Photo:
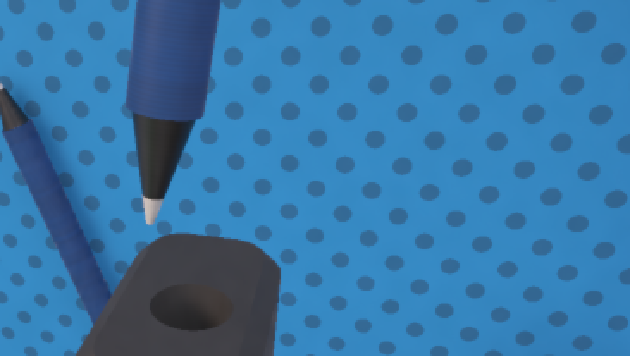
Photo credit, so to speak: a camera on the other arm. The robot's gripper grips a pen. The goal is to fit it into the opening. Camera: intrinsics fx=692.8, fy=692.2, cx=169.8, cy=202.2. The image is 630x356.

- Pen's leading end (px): (149, 223)
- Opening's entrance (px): (191, 306)
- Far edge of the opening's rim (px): (190, 283)
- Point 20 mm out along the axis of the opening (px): (195, 151)
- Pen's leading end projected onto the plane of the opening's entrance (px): (150, 304)

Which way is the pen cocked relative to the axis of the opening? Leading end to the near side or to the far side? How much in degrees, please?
3 degrees to the near side

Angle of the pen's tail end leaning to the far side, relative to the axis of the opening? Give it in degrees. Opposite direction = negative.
3

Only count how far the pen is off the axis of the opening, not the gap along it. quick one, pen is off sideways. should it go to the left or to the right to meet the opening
to the right
